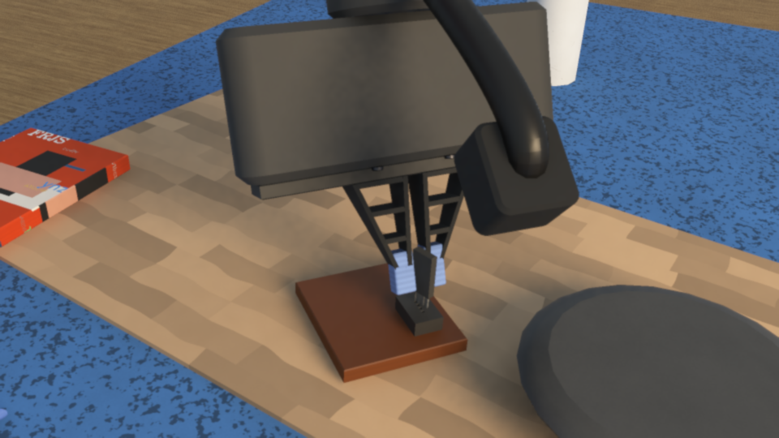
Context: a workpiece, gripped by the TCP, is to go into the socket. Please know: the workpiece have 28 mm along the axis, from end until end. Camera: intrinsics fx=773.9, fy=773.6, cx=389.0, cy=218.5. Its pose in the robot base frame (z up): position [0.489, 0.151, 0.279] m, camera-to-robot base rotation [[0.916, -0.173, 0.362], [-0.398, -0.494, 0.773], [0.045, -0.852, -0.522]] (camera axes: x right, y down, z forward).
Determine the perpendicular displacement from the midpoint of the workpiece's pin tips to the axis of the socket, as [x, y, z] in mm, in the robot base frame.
[-1.5, -1.6, 0.0]
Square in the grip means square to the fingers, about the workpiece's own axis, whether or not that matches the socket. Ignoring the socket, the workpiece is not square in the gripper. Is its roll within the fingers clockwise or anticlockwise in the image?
Anticlockwise
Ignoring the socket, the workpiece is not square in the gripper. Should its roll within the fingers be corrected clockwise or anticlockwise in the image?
Clockwise
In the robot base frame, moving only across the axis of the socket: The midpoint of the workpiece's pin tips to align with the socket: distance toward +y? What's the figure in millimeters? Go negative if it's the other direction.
-2
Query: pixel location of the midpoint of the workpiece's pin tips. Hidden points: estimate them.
(420,303)
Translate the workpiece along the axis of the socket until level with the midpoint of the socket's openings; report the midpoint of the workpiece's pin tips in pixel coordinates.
(420,303)
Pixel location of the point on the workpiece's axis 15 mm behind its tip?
(423,276)
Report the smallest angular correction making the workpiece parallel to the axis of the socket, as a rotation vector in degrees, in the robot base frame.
[0, 0, 0]
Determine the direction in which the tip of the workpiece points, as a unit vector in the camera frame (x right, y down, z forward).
[-0.05, 0.85, 0.52]
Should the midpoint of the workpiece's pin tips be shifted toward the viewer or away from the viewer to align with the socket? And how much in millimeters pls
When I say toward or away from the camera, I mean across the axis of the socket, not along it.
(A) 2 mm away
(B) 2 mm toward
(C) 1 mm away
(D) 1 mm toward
B
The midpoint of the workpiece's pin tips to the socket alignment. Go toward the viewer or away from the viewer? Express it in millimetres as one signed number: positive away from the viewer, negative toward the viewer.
-2
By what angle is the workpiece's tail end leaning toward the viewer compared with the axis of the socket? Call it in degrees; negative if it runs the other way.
-0.1
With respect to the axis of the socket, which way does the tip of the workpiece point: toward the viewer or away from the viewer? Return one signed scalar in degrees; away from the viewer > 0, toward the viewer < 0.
-0.1
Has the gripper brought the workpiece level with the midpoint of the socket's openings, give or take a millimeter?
yes
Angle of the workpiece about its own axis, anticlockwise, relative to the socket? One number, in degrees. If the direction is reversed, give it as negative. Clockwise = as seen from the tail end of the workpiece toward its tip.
21.3
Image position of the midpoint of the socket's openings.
(419,306)
